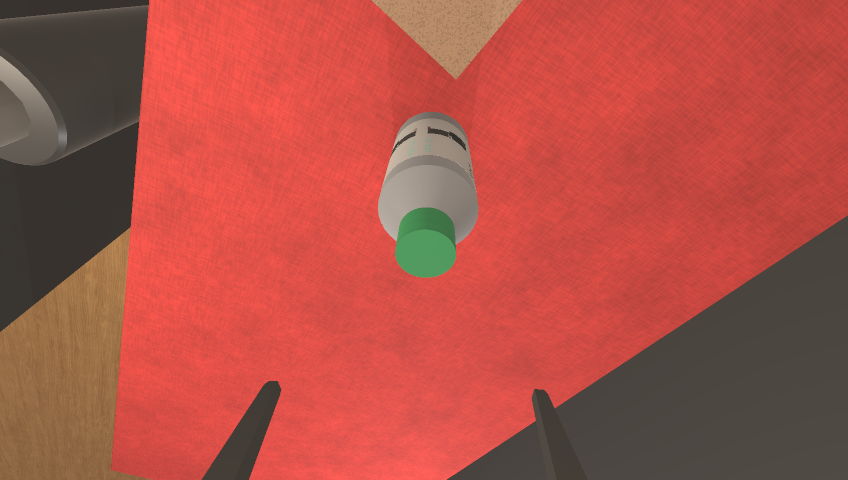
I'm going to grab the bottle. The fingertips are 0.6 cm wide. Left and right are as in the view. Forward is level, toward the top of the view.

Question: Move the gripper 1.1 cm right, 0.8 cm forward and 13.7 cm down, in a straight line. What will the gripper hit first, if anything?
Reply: Nothing

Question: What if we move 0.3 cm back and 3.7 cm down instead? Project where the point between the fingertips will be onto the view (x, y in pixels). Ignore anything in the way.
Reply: [411, 312]

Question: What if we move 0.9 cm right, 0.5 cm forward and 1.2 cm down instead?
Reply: [431, 352]
